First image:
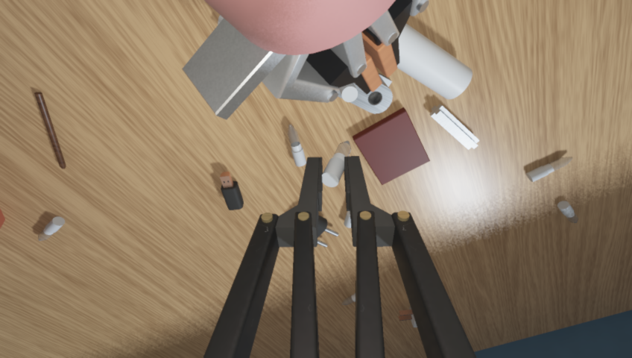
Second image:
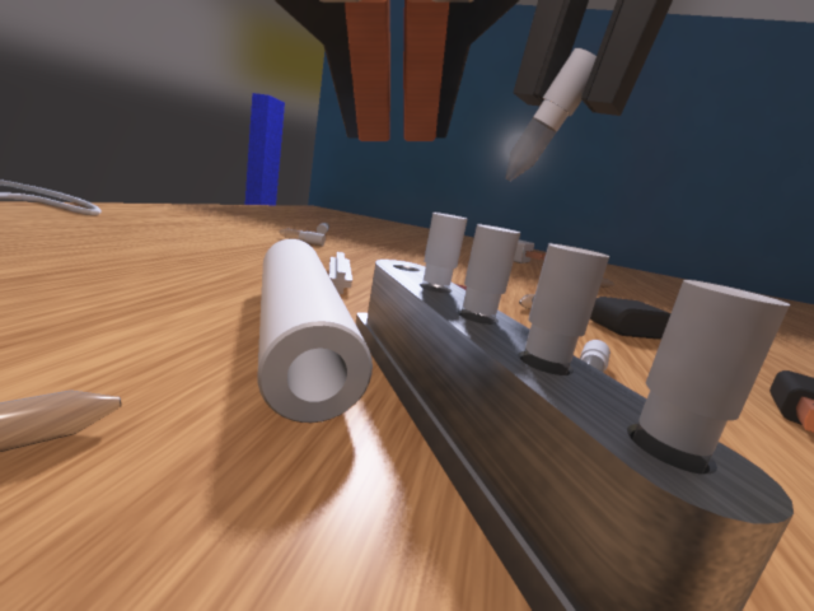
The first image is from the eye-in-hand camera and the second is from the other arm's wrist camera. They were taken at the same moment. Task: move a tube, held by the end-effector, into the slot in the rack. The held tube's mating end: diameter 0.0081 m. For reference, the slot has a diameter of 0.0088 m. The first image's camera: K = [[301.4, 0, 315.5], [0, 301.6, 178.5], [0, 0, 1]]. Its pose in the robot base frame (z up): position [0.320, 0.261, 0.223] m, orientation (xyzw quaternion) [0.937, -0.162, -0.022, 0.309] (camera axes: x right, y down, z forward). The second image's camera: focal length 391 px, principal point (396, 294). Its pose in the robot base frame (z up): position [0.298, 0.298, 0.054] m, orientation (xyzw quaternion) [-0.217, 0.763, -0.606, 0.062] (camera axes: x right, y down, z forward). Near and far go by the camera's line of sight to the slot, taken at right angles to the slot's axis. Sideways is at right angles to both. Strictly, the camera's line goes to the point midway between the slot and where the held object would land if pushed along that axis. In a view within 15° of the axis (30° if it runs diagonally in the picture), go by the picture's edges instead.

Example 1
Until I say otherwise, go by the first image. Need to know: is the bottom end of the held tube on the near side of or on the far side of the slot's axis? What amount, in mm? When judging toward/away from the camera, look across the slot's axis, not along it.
Far side, 2.2 mm
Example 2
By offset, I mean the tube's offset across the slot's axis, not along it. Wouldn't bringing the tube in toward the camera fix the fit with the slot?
Yes
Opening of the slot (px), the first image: (375, 98)
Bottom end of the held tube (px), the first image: (347, 141)
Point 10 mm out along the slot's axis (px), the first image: (378, 104)
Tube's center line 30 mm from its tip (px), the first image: (333, 171)
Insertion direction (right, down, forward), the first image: [-0.06, -0.59, 0.81]
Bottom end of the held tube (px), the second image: (507, 179)
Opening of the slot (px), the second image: (406, 268)
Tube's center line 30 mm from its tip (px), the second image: (571, 84)
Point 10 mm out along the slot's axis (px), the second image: (411, 239)
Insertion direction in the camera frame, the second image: [-0.17, 0.95, 0.26]
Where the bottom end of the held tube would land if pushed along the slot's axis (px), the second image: (483, 284)
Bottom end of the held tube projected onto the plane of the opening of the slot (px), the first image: (340, 118)
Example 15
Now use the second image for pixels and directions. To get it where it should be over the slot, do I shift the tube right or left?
left
